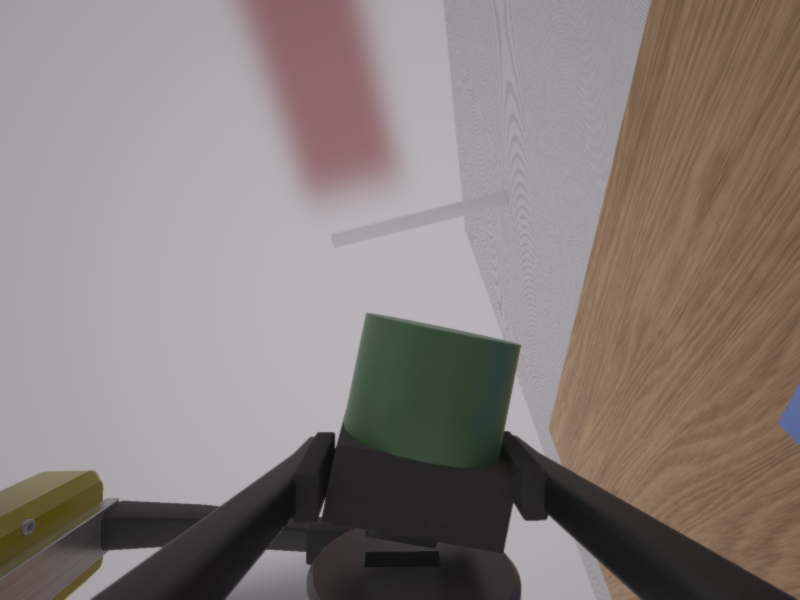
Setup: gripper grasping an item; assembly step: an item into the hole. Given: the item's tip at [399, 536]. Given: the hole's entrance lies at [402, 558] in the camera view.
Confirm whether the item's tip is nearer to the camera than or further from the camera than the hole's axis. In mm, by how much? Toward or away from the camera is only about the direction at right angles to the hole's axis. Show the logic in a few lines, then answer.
Leading end at [399, 536], hole at [402, 558]
Gap along the axis ≈ 4.6 mm
Pushed straight in, it lands at [399, 551]
Its miss has a component of 7.5 px further from the camera
Scale that way ≈ 1.81 px/mm
Offset = 7.5 / 1.81 = 4.1 mm
Final answer: further, 4.1 mm
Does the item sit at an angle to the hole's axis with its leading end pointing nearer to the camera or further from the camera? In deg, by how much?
further, 1°
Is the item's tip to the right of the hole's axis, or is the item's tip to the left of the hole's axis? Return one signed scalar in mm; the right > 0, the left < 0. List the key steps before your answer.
Leading end at [399, 536], hole at [402, 558]
Gap along the axis ≈ 4.6 mm
Pushed straight in, it lands at [399, 551]
Its miss has a component of 3.0 px to the left
Scale that way ≈ 3.28 px/mm
Offset = 3.0 / 3.28 = 0.9 mm
Final answer: -0.9
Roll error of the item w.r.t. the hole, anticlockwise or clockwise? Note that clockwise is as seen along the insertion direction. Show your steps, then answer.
Across its leading end, its midline runs from [366, 530] to [432, 542]
Matched to the hole, that would run from [366, 529] to [432, 542]
So it's rolled about 2° anticlockwise
Final answer: anticlockwise
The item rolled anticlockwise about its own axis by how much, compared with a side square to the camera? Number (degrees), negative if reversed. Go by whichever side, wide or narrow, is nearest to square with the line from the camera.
9
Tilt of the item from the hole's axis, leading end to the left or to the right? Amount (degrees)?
left, 12°
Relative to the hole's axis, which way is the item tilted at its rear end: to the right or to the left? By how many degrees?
right, 12°
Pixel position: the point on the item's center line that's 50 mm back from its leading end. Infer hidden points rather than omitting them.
[431, 377]
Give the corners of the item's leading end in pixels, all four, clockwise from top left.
[366, 524], [431, 535], [434, 548], [366, 536]
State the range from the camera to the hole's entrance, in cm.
15.3 cm
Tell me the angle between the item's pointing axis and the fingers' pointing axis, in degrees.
91°
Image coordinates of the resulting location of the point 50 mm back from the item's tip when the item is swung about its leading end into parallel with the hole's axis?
[399, 374]
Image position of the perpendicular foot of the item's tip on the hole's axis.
[402, 543]
